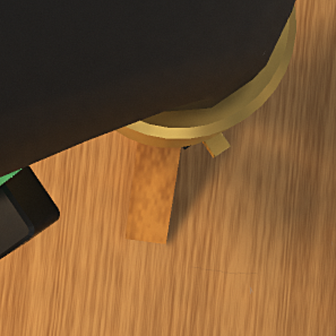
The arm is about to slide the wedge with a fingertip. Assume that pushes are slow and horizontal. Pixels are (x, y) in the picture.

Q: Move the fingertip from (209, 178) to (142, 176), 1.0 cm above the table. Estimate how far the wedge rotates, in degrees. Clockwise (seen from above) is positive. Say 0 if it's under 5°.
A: 39

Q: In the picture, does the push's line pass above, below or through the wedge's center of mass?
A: Below it

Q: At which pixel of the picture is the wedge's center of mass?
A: (156, 160)

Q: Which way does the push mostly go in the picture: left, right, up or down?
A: left
